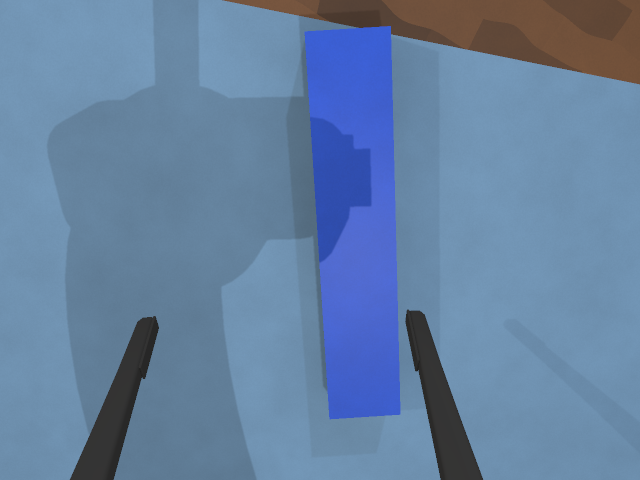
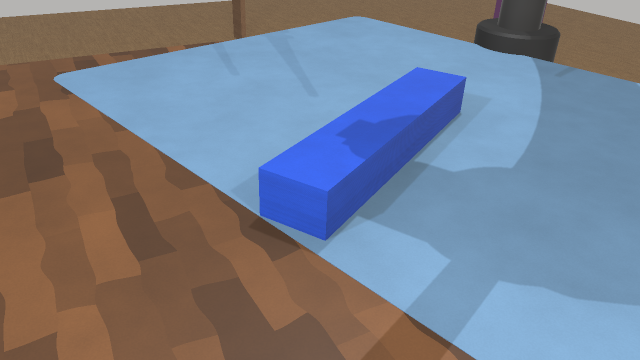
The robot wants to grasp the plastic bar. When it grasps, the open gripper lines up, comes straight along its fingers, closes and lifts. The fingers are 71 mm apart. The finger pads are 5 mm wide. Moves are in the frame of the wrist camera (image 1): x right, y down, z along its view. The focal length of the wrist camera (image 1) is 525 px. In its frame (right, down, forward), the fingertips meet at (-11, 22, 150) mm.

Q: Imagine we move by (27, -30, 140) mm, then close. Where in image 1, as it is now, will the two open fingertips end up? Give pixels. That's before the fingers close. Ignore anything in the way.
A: (284, 227) and (412, 224)

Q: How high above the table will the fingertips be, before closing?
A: 7 mm

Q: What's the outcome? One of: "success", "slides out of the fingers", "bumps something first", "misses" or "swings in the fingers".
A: success

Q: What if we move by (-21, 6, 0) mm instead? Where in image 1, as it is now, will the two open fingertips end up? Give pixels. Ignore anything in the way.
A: (81, 342) and (331, 335)

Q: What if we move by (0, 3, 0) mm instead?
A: (157, 333) and (405, 326)

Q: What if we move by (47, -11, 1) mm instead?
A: (321, 284) and (566, 278)

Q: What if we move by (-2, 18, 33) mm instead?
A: (180, 358) and (384, 353)
